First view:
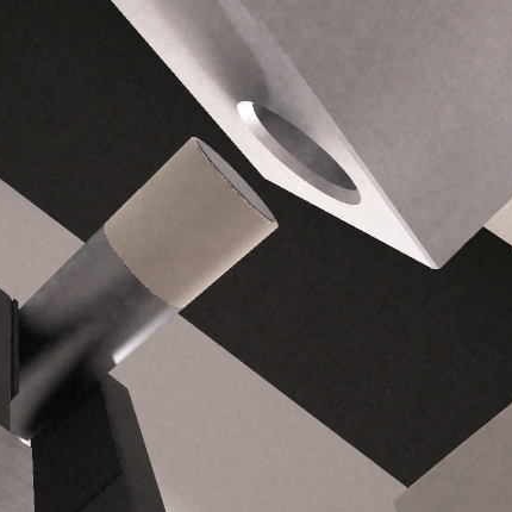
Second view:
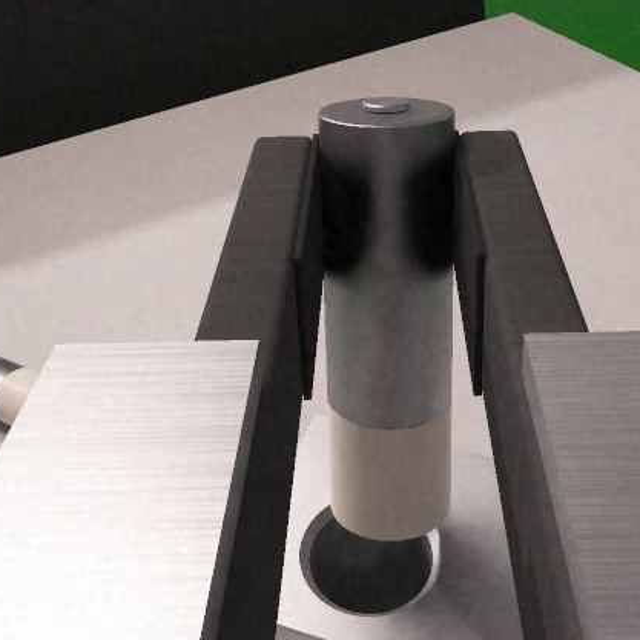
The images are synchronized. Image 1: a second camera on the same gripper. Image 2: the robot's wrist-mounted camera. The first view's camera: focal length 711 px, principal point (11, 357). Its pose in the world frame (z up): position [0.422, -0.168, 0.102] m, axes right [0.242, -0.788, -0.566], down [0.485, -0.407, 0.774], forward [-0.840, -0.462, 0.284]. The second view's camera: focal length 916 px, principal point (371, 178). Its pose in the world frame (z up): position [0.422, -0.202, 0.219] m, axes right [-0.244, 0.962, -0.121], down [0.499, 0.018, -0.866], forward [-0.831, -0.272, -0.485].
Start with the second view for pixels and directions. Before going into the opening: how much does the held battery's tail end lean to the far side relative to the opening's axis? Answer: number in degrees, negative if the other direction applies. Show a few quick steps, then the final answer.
If it were straight, the held battery would be seen about 39° from end-on
It's seen about 54° from end-on
Its tail end leans 54 - 39 = 15° to the far side, so its tip points to the near side
=> 15
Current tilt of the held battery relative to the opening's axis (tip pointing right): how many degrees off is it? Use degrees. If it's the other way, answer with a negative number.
-1
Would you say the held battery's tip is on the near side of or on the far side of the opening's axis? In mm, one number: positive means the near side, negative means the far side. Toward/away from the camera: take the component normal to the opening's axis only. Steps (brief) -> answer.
The second view: tip at (390, 503), opening at (370, 550)
The first view: tip at (236, 180), opening at (297, 153)
Let g be the gap along the axis, d the offset away from the second view's camera, and s the offset to the right in the second view
s ≈ 3.7 mm
In the second view it looks 7.5 mm out along the axis: 0.6 g + 0.8 d - 0.01 s = 7.5
In the first view it looks 8.9 mm out along the axis: 0.98 g + 0.2 d - 0.08 s = 8.9
Solving: g = 8.8 mm, d = 2.8 mm
=> -2.8
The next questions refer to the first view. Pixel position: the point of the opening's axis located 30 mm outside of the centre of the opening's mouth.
(170, 292)
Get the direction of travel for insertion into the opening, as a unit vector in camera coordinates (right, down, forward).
[0.64, -0.73, -0.23]
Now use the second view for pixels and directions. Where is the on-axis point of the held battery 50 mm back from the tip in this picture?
(387, 232)
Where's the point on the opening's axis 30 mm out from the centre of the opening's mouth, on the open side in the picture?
(365, 429)
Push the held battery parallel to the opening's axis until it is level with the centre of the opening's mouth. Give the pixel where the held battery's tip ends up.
(391, 536)
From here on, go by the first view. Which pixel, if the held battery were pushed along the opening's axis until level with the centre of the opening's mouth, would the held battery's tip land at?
(274, 137)
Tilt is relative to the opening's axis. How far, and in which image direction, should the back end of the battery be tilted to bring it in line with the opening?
6° to the right
